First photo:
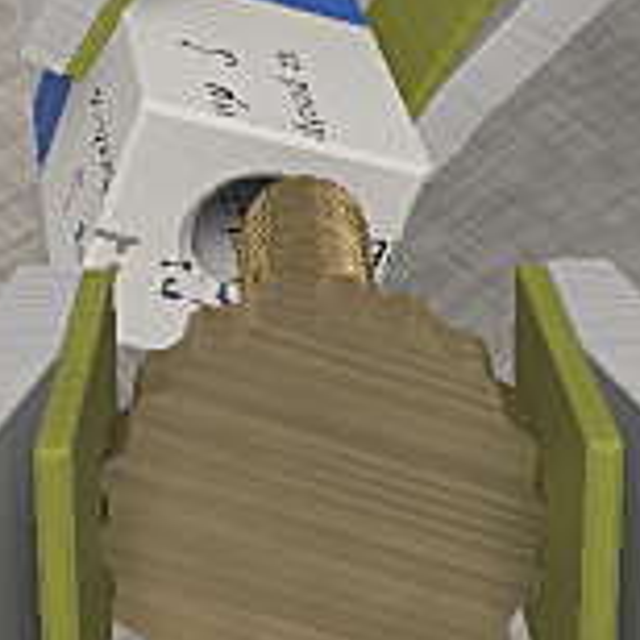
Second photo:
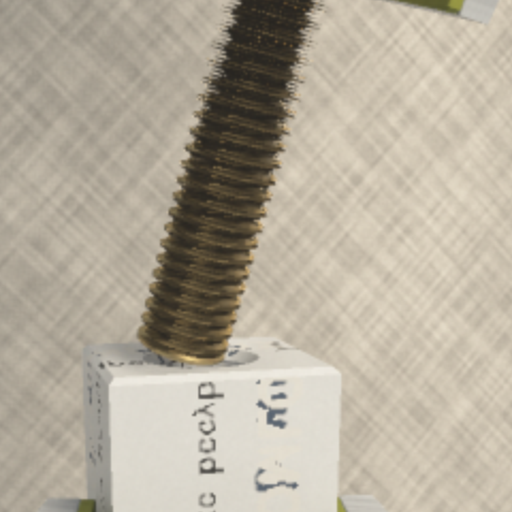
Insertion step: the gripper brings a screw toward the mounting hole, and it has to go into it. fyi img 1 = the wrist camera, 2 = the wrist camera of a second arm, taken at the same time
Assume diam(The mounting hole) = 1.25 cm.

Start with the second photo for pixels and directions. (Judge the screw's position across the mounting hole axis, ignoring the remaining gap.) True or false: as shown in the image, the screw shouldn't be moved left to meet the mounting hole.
True

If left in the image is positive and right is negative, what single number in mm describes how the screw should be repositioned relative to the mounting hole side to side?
-2.6 mm

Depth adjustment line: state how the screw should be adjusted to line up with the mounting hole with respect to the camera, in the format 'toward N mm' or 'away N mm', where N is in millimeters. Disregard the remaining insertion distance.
away 3.5 mm

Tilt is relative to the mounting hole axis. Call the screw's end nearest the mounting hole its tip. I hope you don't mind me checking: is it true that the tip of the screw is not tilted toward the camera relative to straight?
Yes

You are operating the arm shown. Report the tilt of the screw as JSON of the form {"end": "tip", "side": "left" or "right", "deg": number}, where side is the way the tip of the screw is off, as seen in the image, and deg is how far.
{"end": "tip", "side": "left", "deg": 15.4}

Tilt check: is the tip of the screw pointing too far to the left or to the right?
left

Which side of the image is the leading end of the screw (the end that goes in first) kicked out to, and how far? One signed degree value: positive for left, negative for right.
15.4°
